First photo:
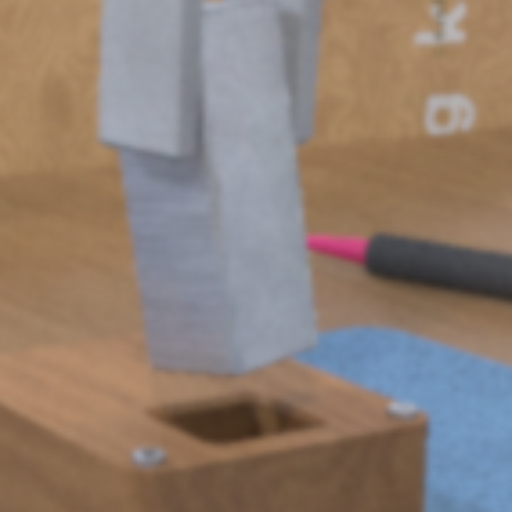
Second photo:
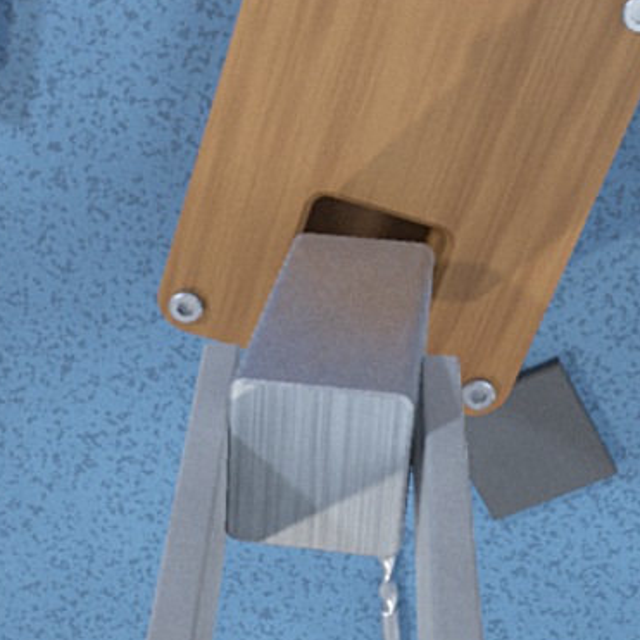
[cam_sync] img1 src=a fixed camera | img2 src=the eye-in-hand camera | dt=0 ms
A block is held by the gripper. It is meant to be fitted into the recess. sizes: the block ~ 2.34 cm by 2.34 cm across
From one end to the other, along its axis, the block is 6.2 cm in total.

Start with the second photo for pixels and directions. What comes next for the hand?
Swing the block's tail end 4 degrees to the right and 7 degrees away from the viewer, pivoting on its tip. Twist it 15 degrees clockwise, as seen from its tail end. Then slide it straight in.
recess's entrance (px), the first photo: [235, 417]
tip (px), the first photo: [234, 358]
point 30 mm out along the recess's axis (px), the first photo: [237, 256]
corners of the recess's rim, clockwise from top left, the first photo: [146, 410], [254, 392], [326, 423], [214, 444]
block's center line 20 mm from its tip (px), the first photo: [220, 249]
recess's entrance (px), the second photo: [361, 275]
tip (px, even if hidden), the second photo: [359, 303]
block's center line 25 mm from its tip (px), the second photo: [344, 360]
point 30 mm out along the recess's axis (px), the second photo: [356, 362]
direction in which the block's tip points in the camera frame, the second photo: [0.15, -0.34, 0.93]
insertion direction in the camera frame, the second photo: [0.09, -0.46, 0.88]
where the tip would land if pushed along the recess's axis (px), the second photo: [361, 273]
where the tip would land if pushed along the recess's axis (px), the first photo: [233, 416]
